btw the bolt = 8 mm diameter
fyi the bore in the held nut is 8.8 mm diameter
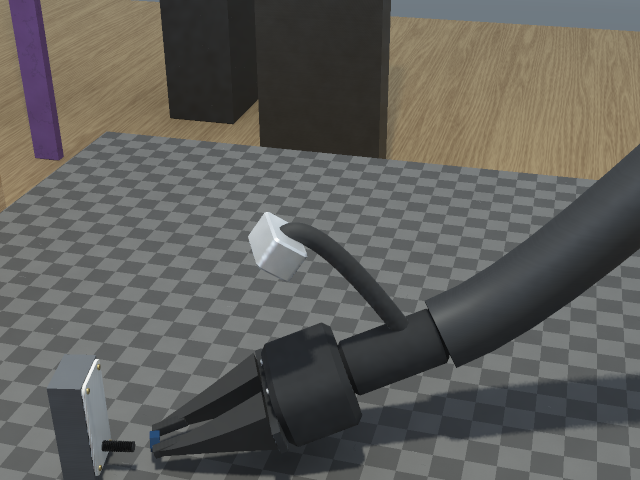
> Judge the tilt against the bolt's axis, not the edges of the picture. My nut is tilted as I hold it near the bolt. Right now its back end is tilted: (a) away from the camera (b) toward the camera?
a
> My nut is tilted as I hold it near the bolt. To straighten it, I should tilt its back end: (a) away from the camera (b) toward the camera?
b
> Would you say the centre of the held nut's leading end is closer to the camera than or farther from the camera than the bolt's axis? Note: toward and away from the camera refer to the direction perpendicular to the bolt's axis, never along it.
Farther
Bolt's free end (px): (133, 446)
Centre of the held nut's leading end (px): (150, 441)
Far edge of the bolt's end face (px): (135, 446)
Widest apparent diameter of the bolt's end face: 11 px
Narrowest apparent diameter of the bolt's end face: 3 px
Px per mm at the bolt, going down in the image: 1.5
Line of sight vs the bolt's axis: 76°
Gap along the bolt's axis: 7.9 mm
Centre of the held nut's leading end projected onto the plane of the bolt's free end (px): (138, 441)
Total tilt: 13°
